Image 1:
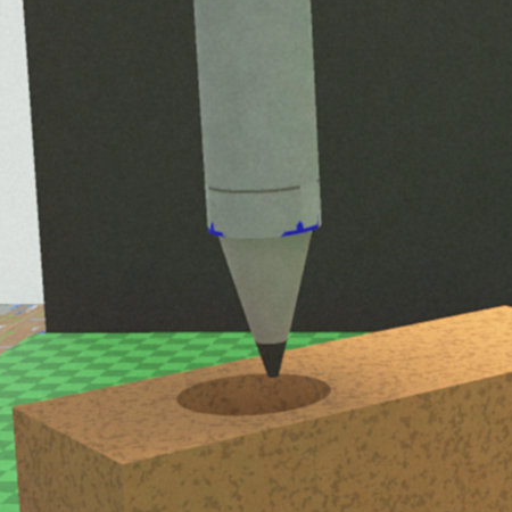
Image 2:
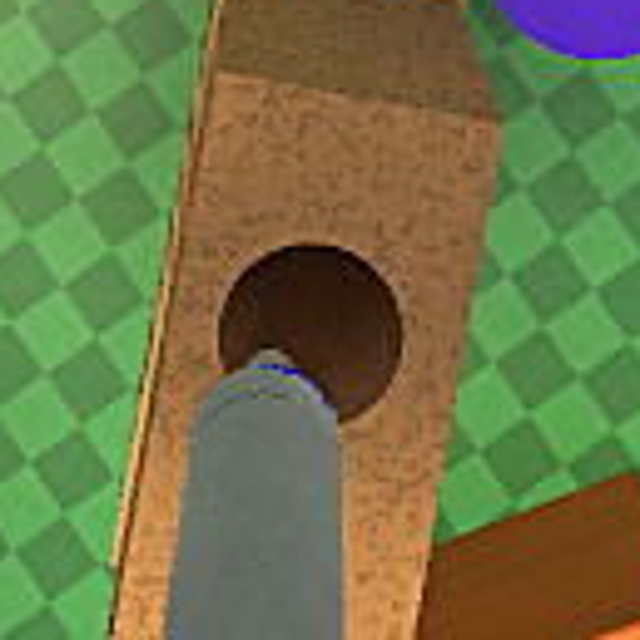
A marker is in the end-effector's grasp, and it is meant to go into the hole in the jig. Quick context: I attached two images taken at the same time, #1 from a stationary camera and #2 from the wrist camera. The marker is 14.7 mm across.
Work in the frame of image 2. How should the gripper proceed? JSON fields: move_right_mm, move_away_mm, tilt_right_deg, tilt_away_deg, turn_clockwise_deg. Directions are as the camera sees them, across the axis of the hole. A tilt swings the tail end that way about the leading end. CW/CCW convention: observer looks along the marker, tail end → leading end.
{"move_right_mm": 4.3, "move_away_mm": 0.3, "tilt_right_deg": 1, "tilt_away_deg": 2, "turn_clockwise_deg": 0}

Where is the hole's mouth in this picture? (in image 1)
[254, 393]

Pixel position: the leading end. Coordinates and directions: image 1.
[273, 376]

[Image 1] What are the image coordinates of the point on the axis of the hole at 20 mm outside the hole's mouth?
[246, 248]

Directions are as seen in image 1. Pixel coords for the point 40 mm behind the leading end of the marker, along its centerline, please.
[256, 77]

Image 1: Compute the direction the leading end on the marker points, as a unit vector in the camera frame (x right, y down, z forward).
[0.03, 0.98, 0.18]

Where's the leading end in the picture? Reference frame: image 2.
[271, 348]

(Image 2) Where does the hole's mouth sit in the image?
[310, 336]

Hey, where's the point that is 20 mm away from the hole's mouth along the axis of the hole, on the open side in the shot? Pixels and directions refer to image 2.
[314, 430]

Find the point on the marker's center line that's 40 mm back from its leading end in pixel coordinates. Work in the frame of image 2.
[258, 555]

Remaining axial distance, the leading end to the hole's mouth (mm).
3.1 mm

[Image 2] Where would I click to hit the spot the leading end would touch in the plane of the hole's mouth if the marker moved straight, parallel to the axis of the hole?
[272, 335]

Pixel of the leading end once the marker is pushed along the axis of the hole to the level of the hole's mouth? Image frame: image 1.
[274, 399]

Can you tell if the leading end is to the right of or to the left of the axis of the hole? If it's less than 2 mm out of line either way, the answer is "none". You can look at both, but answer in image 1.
Right

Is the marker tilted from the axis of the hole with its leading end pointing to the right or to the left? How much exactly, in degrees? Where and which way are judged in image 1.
0°
